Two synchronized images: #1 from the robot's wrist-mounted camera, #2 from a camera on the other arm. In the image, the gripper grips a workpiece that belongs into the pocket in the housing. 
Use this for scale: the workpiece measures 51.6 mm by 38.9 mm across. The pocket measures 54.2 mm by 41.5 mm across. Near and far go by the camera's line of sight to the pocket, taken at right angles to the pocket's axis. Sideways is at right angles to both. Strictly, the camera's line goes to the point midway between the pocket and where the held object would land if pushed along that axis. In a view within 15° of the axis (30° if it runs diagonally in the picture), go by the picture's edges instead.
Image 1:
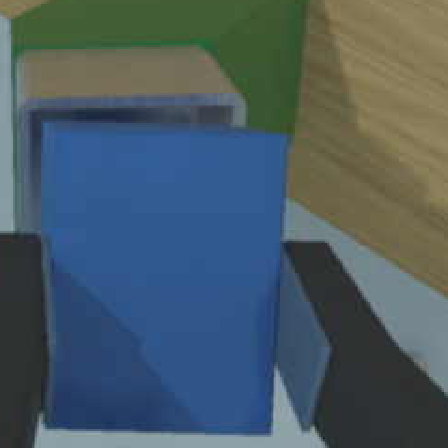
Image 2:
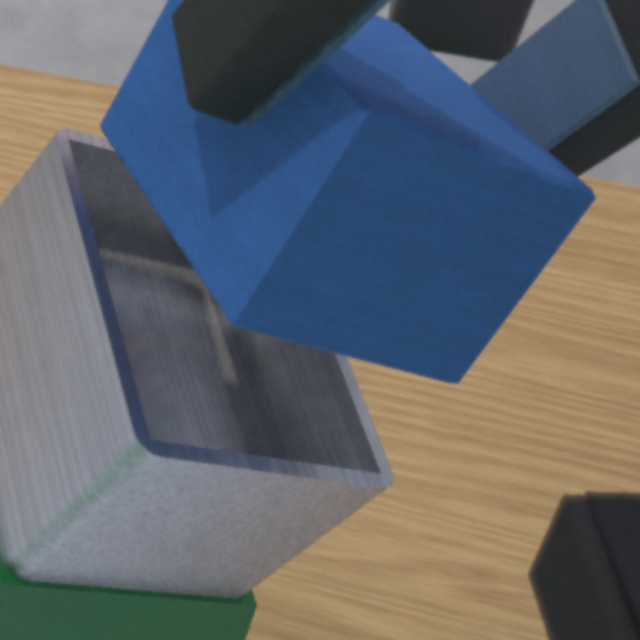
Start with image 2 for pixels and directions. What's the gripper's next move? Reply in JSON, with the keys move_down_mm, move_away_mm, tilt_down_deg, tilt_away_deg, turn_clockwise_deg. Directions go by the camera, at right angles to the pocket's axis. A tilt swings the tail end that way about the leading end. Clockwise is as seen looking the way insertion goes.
{"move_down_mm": 0.5, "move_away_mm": -0.4, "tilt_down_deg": 12, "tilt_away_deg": -13, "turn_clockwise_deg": -3}
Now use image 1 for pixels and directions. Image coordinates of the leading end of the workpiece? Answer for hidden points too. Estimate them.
(134, 250)
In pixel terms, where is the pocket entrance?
(127, 226)
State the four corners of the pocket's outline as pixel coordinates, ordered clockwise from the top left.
(29, 109), (234, 105), (216, 332), (32, 335)
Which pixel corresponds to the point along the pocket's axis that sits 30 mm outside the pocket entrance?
(147, 300)
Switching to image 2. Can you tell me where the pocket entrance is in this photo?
(219, 300)
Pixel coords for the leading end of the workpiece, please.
(265, 250)
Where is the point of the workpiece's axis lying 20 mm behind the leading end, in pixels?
(338, 135)
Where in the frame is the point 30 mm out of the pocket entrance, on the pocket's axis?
(347, 173)
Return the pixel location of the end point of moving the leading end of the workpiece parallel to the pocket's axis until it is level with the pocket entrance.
(218, 297)
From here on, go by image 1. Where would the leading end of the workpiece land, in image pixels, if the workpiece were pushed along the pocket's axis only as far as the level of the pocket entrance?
(127, 224)
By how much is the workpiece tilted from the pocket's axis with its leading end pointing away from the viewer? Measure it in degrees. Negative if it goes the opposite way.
17
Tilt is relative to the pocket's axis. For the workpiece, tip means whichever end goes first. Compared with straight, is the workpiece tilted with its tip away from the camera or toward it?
It's tilted with its tip away from the camera.
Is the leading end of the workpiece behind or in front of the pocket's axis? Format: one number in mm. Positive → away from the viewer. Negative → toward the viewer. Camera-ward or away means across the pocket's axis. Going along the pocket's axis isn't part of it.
-1
